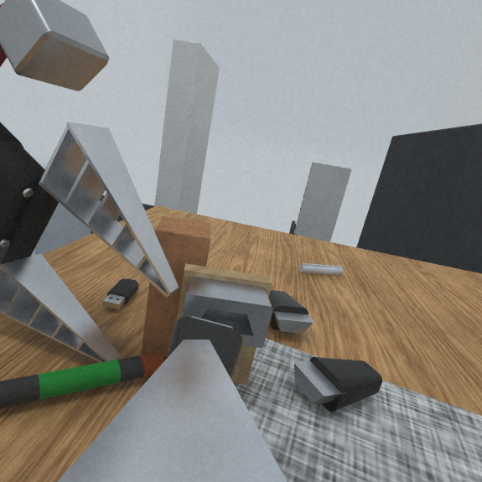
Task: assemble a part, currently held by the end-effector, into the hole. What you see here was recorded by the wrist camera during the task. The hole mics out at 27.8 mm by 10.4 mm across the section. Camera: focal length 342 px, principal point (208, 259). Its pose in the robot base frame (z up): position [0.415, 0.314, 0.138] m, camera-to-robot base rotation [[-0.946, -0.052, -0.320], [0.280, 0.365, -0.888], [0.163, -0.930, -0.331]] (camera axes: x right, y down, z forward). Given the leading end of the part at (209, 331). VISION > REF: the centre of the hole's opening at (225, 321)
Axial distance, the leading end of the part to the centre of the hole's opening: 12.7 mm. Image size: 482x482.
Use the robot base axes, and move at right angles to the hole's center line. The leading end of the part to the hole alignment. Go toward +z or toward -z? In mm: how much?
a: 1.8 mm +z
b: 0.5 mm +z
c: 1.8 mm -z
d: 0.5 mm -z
c
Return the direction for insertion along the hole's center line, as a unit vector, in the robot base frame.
[-0.28, -0.96, 0.00]
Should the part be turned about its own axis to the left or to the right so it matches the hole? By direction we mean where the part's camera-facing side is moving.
left
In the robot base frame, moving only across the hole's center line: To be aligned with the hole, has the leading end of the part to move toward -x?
yes
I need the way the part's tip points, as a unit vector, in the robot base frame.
[-0.43, -0.90, -0.01]
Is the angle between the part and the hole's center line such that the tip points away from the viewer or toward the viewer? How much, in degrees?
away, 2.3°
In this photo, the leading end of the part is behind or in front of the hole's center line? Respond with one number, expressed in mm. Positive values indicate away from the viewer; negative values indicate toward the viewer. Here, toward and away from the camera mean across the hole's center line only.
-3.4
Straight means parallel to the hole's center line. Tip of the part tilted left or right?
Right
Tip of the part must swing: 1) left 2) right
1
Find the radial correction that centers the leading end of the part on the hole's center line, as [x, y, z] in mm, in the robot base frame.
[-7.3, 2.2, -1.8]
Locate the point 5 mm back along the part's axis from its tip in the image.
(207, 337)
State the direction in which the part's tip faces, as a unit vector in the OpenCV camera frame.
[0.15, -0.30, 0.94]
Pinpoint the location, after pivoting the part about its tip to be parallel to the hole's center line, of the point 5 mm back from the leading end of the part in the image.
(209, 337)
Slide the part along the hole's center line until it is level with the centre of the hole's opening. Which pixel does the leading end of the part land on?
(209, 315)
